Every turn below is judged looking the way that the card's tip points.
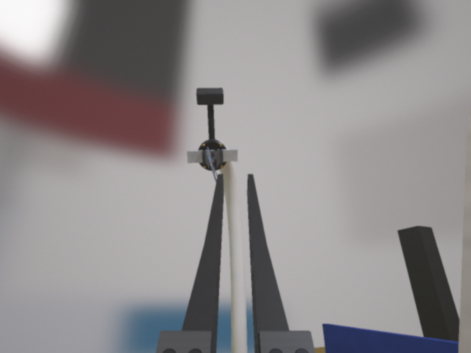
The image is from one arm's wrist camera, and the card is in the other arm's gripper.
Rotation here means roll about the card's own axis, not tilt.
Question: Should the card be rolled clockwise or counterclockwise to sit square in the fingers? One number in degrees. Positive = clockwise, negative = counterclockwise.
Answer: -16
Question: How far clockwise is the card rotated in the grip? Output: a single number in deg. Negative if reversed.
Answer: 16
